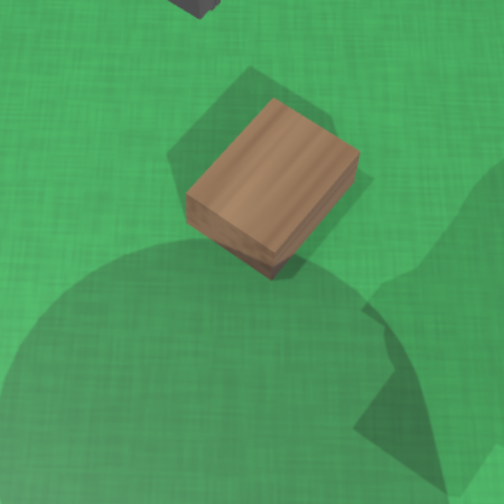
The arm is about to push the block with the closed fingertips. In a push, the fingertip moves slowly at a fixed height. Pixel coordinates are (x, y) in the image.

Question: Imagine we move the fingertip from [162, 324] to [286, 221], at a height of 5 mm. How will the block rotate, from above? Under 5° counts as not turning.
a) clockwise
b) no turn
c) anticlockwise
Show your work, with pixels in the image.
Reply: In the image, it goes mostly right.
The center of mass is at [272, 187].
The push's line passes below the center of mass.
Pushing right, below the center of mass, turns it counterclockwise.
Answer: c
